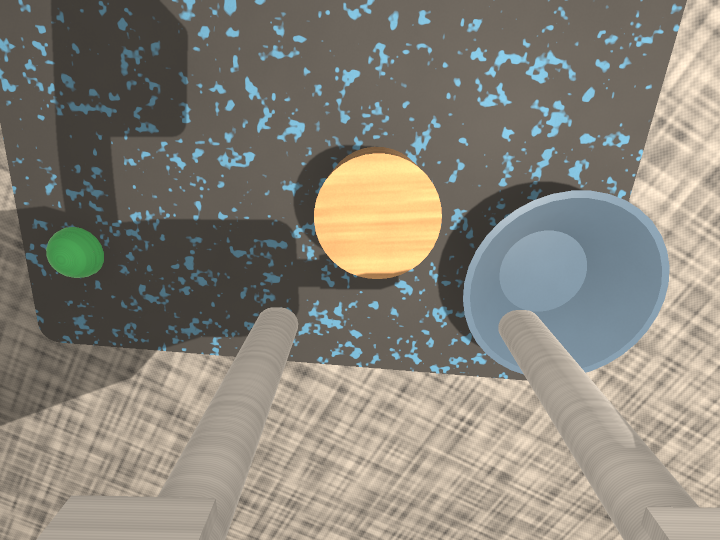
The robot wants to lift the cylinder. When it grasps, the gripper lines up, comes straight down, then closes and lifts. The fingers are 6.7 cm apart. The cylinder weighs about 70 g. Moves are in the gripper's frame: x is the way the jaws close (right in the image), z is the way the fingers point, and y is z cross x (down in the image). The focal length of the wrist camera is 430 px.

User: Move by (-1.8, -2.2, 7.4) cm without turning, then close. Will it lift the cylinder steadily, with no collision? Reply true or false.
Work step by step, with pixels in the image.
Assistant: Open fingertips: (283, 212) and (422, 213)
Their height above the table: 3.0 cm
Way in: a finger hits the cylinder at (429, 224).
Answer: false

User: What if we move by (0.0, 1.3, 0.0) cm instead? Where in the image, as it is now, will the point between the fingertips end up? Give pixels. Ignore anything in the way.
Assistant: (396, 358)

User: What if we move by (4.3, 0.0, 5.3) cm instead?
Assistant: (485, 272)
